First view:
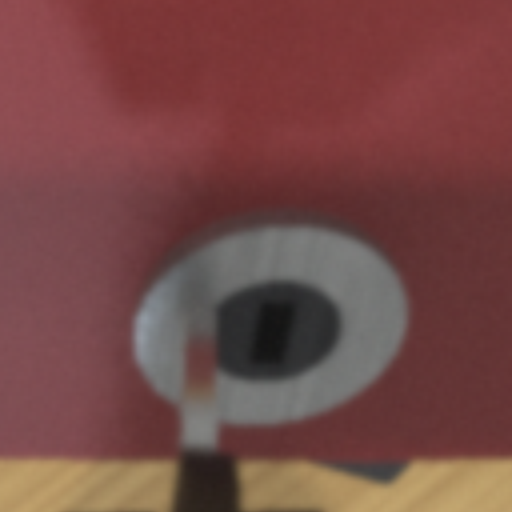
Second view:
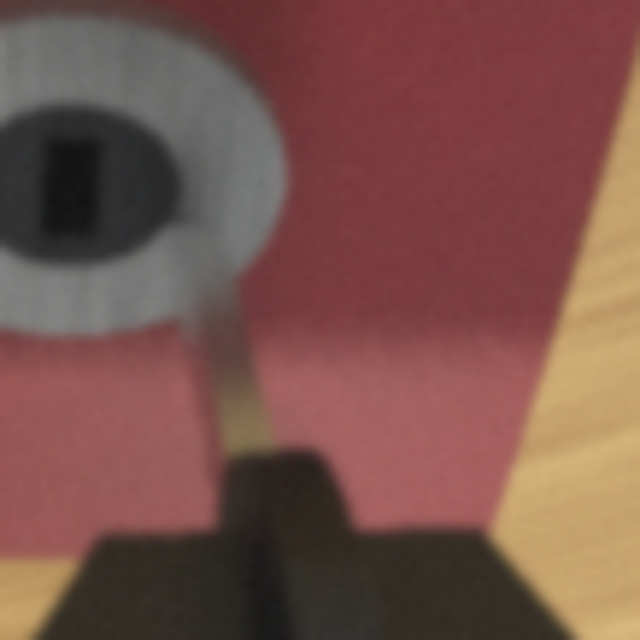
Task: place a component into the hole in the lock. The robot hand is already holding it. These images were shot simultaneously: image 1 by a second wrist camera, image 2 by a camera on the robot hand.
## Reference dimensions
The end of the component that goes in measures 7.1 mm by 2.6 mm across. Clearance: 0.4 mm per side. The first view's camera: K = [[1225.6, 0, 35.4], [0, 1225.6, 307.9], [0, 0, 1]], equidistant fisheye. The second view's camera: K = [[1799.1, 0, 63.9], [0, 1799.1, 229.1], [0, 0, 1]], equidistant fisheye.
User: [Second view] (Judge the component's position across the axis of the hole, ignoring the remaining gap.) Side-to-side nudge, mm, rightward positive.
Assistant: -7.0 mm
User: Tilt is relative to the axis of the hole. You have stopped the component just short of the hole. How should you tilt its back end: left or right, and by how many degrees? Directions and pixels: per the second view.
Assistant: Left, 6°
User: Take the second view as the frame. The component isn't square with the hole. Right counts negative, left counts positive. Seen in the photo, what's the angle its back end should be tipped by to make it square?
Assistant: 6°
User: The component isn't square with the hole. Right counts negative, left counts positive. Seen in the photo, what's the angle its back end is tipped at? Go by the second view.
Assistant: -6°
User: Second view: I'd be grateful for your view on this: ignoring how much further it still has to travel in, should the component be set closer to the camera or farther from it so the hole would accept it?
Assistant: closer
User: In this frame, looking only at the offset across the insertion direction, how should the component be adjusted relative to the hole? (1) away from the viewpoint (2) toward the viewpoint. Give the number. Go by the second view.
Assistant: 2
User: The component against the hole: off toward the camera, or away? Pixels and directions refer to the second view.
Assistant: away
